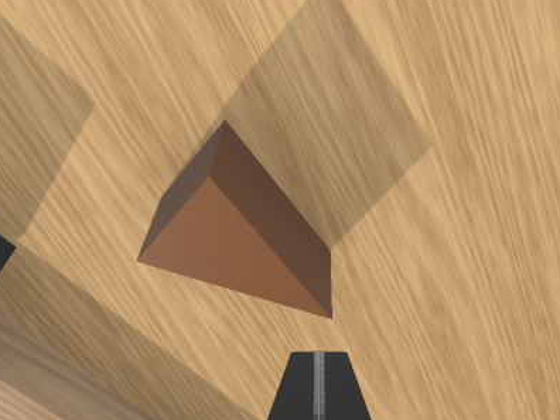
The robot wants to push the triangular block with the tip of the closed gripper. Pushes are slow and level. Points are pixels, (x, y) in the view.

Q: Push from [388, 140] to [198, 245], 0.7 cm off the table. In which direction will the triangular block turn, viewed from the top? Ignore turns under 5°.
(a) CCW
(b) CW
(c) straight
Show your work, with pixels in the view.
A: In the view, it goes mostly left.
The center of mass is at [234, 221]. Projected to the push's height, it's at [238, 203].
The push's line passes below the center of mass.
Pushing left, below the center of mass, turns it clockwise.
Answer: b
